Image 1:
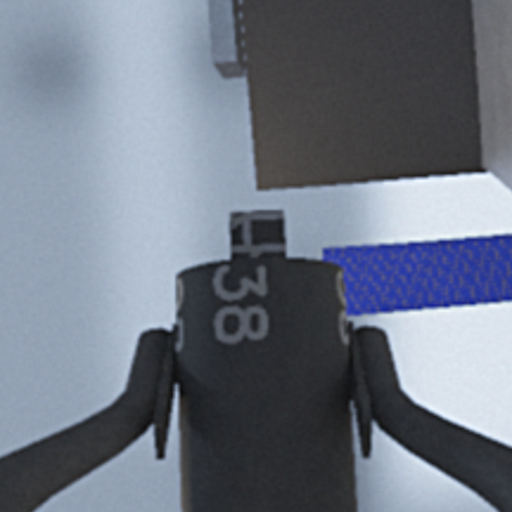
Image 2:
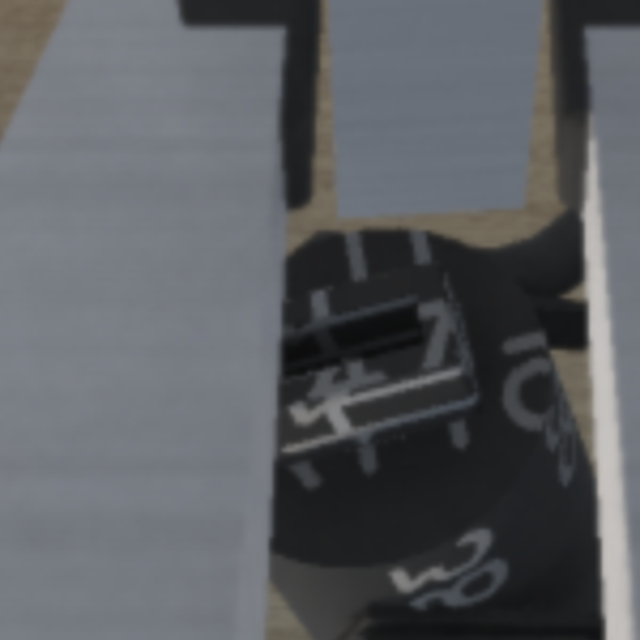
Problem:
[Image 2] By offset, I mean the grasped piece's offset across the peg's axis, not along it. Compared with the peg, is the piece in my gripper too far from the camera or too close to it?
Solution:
It's too far from the camera.

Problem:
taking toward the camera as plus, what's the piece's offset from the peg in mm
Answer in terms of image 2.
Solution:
-1 mm

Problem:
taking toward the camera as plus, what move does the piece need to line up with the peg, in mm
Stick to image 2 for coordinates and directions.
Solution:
+1 mm

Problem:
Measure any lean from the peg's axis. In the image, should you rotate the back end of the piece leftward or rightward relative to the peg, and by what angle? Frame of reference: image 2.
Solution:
Leftward, 12°

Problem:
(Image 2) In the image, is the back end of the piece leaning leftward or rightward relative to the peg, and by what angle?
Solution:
Rightward, 12°

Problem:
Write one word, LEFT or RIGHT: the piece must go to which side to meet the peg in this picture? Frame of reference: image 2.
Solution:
RIGHT

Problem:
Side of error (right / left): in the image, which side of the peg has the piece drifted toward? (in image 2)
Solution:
Left
